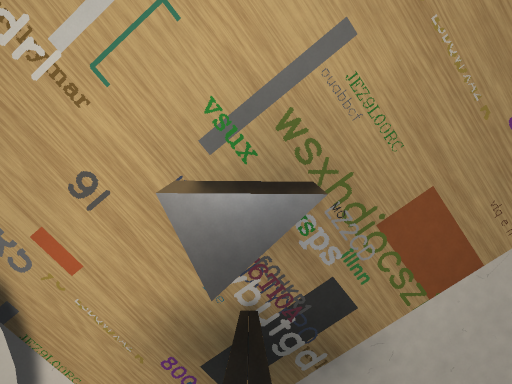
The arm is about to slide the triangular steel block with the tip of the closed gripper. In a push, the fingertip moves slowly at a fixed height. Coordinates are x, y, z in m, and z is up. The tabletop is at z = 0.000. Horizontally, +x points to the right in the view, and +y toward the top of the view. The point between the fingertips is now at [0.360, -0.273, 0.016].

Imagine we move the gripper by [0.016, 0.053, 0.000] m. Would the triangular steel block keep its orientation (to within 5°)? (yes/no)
no

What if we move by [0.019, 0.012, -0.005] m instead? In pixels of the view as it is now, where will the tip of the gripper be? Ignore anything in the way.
[283, 287]

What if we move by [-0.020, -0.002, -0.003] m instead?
[212, 313]
